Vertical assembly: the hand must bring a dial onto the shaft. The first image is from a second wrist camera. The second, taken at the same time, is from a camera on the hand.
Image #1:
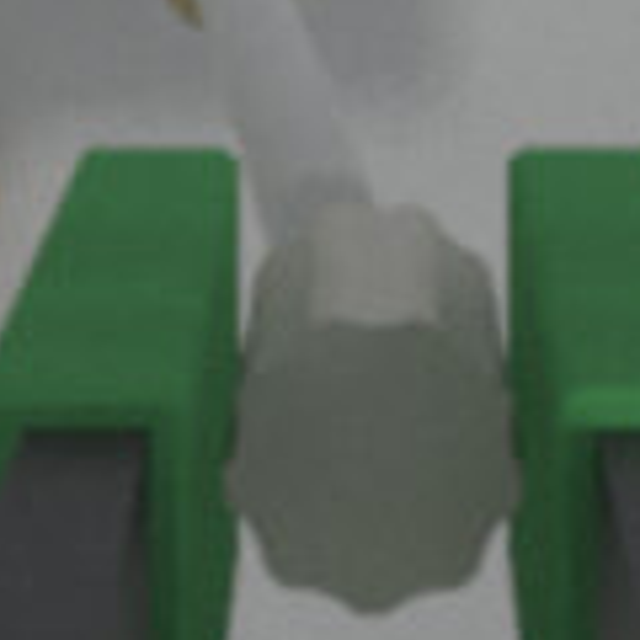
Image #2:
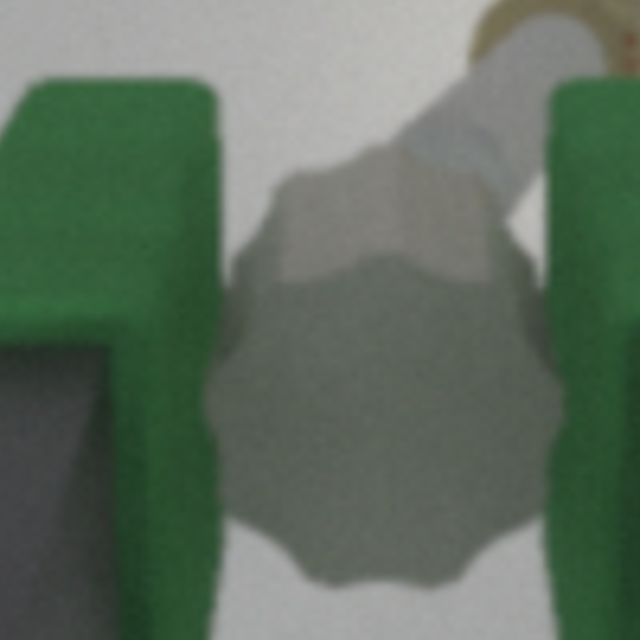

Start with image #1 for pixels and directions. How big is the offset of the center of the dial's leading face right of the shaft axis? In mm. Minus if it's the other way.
0.9

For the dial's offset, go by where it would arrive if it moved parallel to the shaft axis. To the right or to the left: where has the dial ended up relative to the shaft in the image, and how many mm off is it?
To the right, 0.9 mm

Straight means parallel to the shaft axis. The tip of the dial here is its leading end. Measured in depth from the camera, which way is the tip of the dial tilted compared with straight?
Away from the camera

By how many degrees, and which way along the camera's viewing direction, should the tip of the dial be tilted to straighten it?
8.8° toward the camera

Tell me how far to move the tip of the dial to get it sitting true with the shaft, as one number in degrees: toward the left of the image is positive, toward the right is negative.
7.7°

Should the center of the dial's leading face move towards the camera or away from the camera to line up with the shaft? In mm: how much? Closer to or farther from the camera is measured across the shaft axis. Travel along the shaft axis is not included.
2.0 mm away

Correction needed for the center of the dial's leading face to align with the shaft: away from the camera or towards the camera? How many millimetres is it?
2.0 mm away
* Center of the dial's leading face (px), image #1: (373, 326)
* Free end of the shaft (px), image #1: (324, 231)
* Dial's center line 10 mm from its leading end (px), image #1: (373, 398)
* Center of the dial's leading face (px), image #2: (383, 293)
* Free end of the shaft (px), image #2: (442, 188)
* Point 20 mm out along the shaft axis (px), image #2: (379, 259)
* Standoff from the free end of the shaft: 17.6 mm
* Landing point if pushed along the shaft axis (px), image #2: (438, 227)
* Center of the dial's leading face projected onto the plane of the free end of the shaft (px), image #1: (327, 200)
